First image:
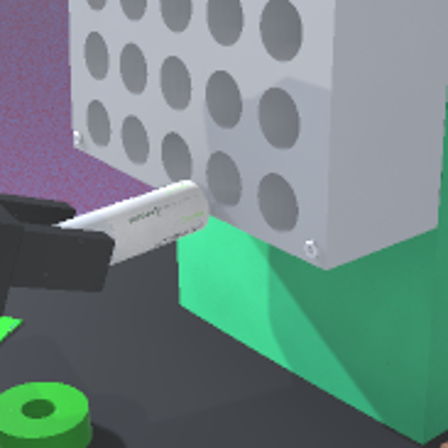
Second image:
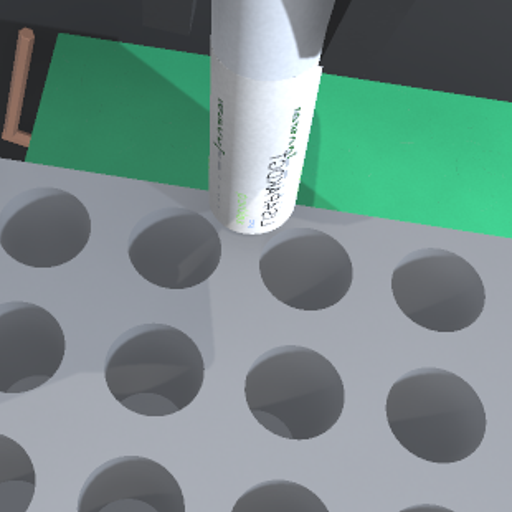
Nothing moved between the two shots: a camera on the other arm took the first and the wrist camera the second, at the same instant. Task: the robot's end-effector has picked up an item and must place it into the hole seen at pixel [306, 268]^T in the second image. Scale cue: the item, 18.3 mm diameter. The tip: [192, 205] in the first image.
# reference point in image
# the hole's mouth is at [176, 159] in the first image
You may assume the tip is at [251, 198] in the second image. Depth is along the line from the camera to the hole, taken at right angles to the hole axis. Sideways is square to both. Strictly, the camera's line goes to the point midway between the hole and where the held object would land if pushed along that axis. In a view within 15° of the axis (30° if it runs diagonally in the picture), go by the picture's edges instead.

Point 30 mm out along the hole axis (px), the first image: [105, 176]
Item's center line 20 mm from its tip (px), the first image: [149, 221]
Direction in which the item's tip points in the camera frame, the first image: [0.54, -0.22, 0.81]
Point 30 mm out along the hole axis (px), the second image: [350, 178]
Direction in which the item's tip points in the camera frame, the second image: [0.07, 0.36, 0.93]
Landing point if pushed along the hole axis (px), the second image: [249, 206]
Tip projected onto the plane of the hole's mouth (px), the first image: [198, 203]
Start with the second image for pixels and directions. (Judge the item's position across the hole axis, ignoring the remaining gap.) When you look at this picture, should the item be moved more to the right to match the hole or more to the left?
right
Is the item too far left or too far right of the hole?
left
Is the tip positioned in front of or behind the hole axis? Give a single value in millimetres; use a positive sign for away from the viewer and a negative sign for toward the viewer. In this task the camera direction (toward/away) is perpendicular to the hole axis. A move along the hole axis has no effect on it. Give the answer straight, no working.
9.7
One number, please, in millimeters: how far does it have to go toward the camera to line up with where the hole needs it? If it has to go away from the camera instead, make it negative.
+9.7 mm
